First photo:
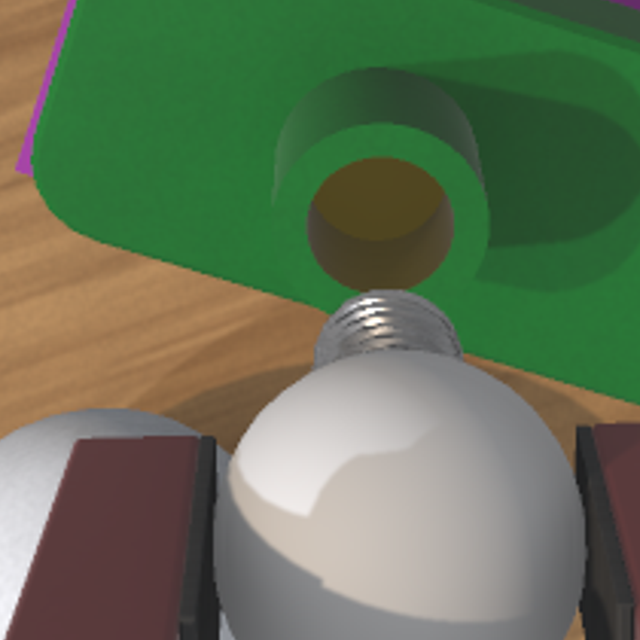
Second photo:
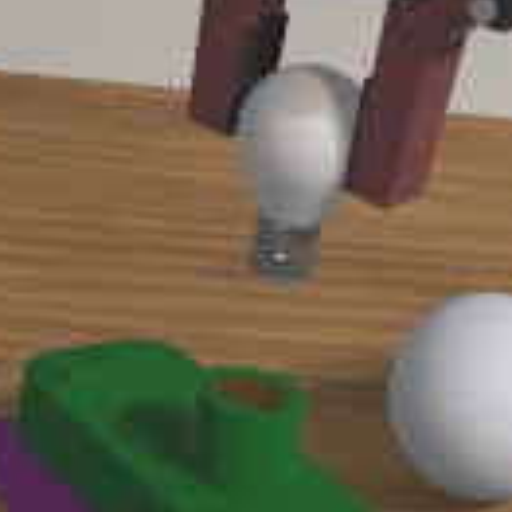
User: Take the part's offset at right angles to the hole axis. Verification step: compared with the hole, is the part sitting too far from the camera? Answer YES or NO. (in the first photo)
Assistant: YES
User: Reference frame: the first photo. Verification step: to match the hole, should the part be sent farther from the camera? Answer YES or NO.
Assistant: NO
